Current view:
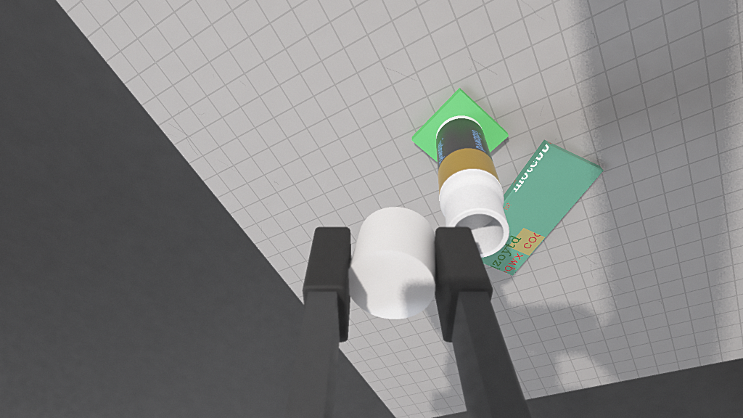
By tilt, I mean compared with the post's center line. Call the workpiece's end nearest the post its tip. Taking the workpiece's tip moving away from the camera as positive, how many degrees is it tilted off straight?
2.1°
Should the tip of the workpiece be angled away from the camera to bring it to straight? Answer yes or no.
no
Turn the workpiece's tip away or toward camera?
toward
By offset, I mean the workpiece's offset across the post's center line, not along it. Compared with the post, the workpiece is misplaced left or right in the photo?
Left
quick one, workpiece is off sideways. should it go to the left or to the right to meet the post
to the right
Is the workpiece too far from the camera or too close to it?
Too close to the camera, by 4.2 mm.
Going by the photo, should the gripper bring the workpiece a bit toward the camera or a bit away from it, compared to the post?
A bit away from the camera, 4.2 mm.
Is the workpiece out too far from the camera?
No
